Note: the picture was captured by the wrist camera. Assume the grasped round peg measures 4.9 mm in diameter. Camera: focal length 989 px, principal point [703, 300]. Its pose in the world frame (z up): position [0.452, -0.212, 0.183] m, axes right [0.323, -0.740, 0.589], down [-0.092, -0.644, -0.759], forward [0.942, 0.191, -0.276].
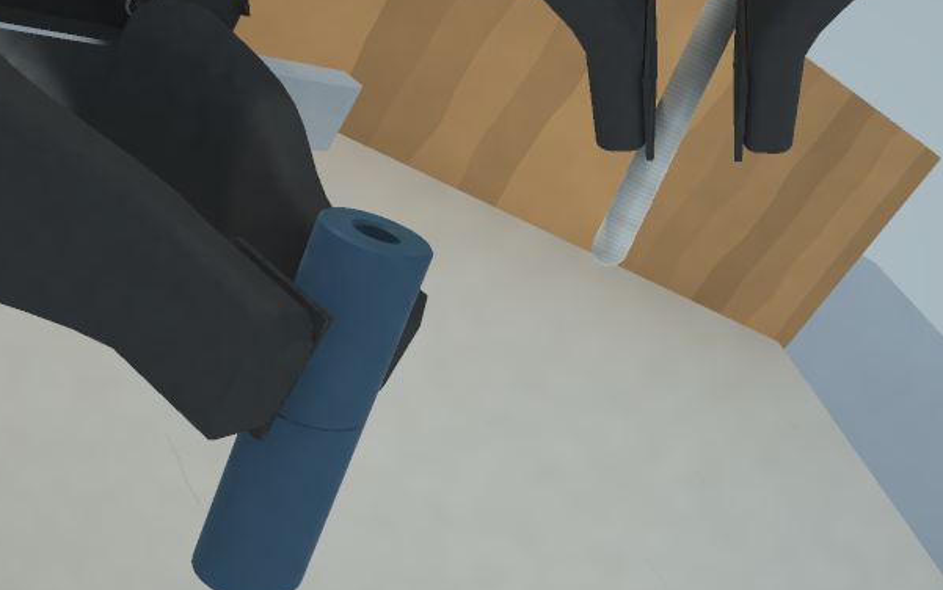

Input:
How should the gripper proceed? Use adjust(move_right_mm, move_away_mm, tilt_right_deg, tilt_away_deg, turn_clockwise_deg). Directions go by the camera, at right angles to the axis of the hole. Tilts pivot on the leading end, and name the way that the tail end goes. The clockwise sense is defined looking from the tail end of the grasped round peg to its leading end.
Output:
adjust(-26.9, -18.8, -2, -5, 0)
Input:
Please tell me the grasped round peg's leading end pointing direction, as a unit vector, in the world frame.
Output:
[-0.09, -0.22, -0.97]
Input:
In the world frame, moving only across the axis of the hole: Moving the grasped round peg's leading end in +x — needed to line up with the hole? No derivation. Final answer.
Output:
No
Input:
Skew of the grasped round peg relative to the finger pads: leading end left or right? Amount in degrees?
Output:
Left, 25°
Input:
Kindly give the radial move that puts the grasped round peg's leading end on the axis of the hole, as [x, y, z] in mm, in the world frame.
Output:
[-28.9, 15.2, -3.3]
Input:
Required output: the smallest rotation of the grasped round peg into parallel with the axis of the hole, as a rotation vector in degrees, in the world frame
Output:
[1, -5, 1]
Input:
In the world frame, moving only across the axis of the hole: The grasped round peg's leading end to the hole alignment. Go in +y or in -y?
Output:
+y
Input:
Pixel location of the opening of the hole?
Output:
[378, 231]
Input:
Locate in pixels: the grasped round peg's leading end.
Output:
[602, 264]
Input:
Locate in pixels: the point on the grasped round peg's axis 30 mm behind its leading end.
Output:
[697, 63]
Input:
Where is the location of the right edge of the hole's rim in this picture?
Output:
[401, 240]
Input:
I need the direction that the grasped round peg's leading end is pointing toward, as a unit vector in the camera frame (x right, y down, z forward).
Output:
[-0.44, 0.89, 0.14]
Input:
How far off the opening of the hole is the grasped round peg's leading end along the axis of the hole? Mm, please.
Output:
2.0 mm
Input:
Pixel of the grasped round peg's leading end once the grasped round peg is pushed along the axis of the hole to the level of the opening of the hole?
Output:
[596, 277]
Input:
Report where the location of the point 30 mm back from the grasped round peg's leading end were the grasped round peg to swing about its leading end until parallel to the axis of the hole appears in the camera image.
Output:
[693, 61]
